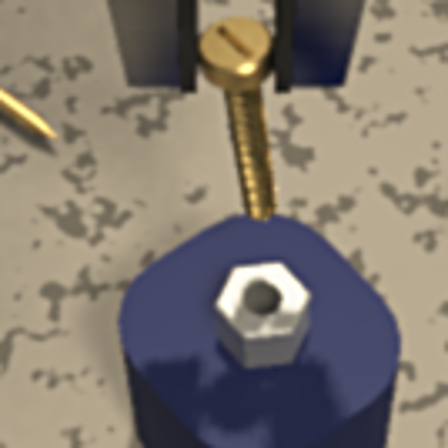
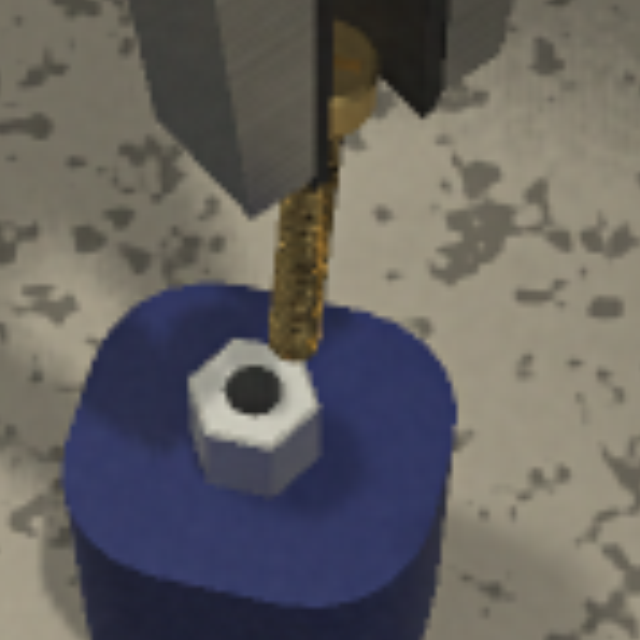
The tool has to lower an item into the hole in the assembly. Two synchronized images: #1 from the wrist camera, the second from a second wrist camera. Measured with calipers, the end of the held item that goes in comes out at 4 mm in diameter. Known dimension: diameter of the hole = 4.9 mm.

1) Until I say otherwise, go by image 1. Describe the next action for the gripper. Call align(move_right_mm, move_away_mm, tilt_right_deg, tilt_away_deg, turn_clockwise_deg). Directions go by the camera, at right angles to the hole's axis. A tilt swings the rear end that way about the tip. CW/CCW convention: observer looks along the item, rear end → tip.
align(0.2, -5.0, 5, 0, 0)
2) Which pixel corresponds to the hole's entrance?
(262, 298)
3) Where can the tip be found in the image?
(260, 207)
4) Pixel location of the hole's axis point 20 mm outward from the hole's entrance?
(262, 200)
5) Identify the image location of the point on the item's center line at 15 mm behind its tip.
(248, 126)
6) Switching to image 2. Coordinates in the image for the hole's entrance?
(253, 390)
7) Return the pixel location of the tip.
(293, 343)
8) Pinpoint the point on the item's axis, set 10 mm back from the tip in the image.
(302, 254)
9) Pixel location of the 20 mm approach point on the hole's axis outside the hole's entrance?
(249, 230)
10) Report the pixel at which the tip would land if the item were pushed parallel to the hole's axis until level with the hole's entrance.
(292, 430)
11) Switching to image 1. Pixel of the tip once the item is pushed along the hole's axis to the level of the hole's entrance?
(261, 263)
